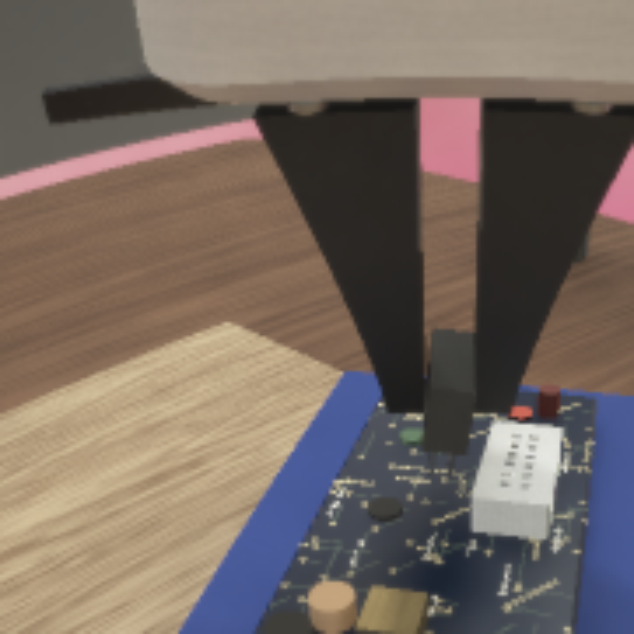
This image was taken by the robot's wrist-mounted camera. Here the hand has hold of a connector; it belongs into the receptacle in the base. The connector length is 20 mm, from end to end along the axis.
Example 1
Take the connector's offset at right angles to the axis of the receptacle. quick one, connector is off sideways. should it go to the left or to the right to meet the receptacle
to the right

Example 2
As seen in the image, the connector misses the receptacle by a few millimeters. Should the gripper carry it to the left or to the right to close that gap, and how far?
To the right, 15.1 mm

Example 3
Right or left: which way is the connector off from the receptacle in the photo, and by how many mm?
Left, 15.1 mm

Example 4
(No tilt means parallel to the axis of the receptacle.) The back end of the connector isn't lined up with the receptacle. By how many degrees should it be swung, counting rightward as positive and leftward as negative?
-6.9°

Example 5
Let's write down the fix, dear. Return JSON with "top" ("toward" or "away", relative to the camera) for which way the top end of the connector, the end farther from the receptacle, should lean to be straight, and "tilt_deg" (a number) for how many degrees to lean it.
{"top": "away", "tilt_deg": 4.0}

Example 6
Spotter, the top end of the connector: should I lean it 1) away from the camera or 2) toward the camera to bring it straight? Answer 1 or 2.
1

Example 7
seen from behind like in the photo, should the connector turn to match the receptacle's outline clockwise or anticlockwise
clockwise

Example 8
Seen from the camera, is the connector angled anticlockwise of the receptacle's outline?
Yes
